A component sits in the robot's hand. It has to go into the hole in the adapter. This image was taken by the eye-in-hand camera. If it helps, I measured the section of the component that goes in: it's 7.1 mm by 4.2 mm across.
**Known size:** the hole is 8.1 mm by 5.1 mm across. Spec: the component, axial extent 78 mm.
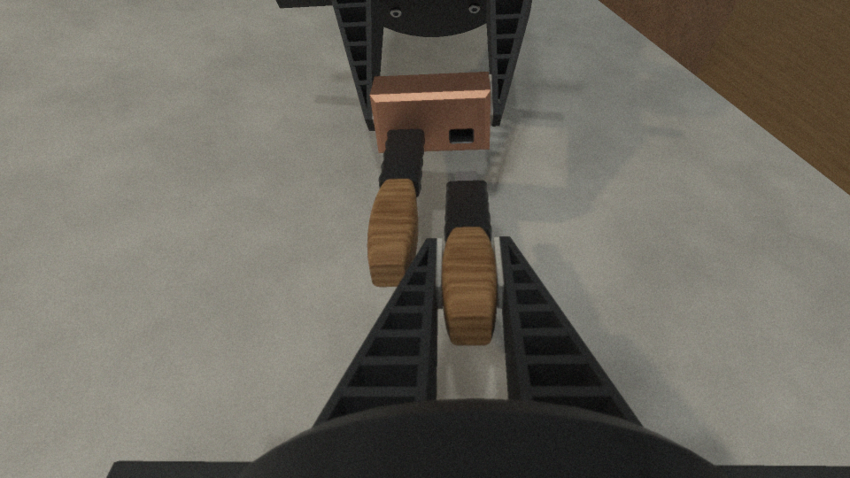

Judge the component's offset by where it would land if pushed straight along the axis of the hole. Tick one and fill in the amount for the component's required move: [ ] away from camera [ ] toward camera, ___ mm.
Toward camera, 8.0 mm

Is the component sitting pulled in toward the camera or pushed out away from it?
Pushed out away from the camera, 8.0 mm.

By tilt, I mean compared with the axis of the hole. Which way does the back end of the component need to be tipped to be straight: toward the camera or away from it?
The back end needs to be tipped away from the camera.

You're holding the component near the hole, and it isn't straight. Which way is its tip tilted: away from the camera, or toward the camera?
away

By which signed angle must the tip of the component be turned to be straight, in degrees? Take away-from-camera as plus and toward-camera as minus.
-10.6°

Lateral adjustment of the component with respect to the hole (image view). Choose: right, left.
Left

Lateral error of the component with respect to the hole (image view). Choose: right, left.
Right

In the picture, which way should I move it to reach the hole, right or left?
left
